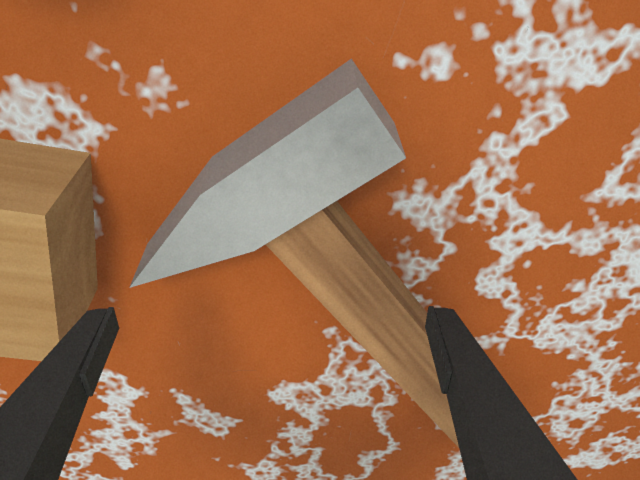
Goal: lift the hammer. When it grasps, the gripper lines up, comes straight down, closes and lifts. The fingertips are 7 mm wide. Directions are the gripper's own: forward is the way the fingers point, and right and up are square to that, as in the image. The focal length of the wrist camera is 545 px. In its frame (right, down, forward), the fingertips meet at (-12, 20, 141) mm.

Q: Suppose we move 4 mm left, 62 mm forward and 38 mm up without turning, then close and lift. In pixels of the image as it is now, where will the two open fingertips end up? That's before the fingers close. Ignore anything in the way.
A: (135, 89) and (392, 91)

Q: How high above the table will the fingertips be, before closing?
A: 6 mm

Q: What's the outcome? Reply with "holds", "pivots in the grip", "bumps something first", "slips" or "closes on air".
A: slips
